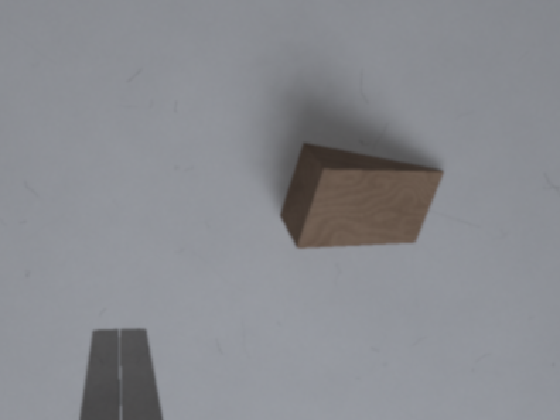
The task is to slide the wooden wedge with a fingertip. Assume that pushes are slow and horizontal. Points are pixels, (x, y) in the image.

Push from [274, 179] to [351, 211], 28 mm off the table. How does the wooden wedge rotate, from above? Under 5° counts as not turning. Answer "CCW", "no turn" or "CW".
no turn
